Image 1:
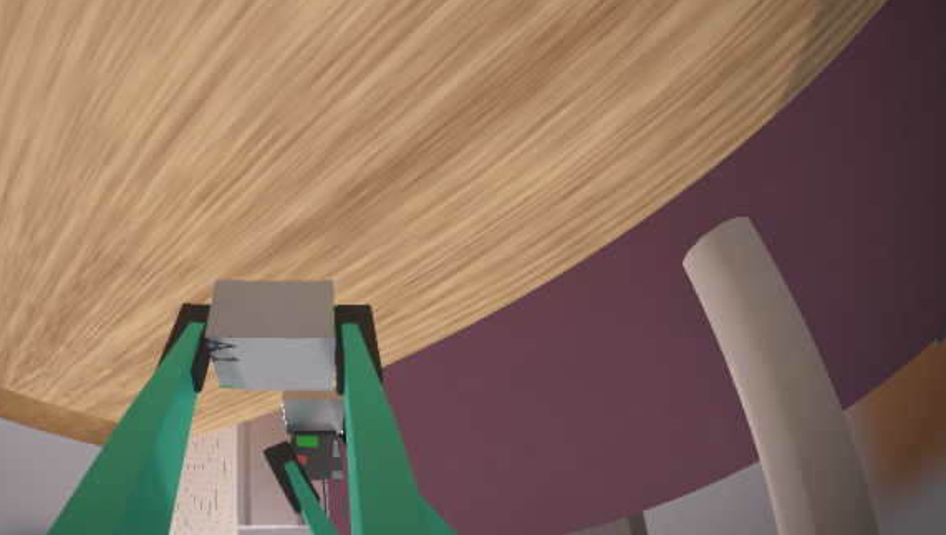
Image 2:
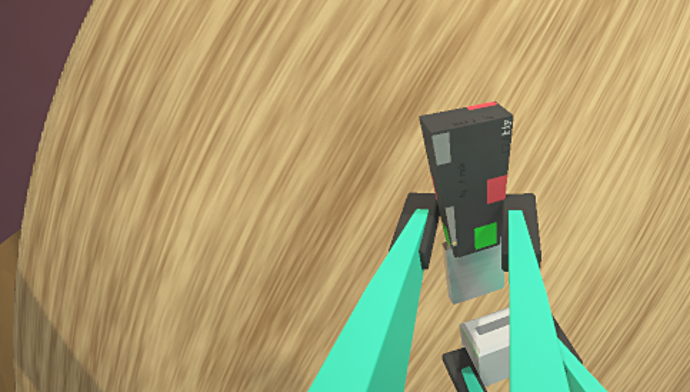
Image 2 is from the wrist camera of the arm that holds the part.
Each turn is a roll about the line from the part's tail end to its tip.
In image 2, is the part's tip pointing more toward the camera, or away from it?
away
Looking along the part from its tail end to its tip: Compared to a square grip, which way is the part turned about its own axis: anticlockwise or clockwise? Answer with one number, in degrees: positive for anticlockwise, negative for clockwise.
27
